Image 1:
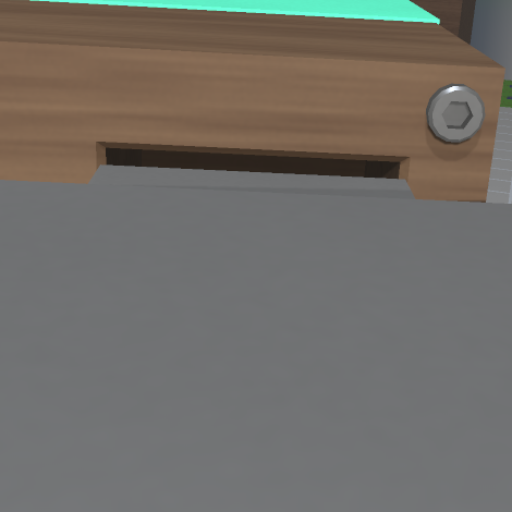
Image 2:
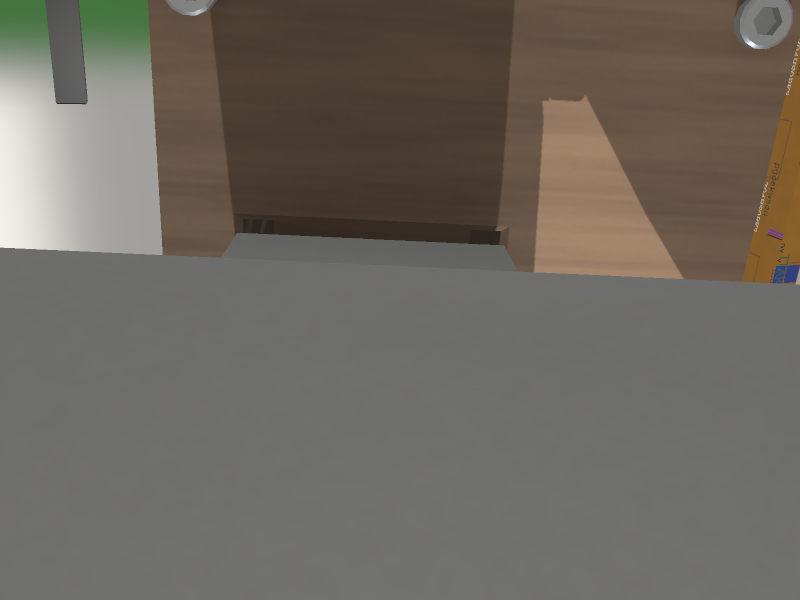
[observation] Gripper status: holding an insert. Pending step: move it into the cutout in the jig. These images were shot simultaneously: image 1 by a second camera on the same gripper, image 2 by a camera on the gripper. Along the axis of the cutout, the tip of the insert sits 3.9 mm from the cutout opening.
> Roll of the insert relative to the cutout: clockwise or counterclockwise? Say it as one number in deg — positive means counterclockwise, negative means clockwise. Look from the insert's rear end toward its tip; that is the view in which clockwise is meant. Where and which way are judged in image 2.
0

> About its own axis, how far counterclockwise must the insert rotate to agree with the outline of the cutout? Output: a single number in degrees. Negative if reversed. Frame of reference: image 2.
0

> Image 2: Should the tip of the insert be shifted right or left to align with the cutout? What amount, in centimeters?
0.01 cm right

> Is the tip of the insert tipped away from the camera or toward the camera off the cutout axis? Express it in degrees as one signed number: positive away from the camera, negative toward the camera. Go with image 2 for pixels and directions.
0
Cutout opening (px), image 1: [251, 222]
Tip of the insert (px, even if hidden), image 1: [251, 233]
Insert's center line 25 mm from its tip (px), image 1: [247, 324]
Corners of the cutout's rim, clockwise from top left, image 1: [104, 149], [401, 164], [387, 289], [106, 277]
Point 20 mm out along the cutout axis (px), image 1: [248, 286]
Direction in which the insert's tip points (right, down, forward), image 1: [-0.02, -0.36, 0.93]
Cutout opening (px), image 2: [370, 283]
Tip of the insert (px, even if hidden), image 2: [369, 292]
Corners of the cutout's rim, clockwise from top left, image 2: [241, 220], [501, 233], [490, 342], [243, 332]
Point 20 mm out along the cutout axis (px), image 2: [367, 341]
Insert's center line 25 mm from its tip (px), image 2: [365, 374]
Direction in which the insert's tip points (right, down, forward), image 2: [-0.02, -0.36, 0.93]
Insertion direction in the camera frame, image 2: [-0.02, -0.36, 0.93]
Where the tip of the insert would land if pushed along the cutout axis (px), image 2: [369, 283]
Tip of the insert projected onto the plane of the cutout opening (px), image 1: [251, 222]
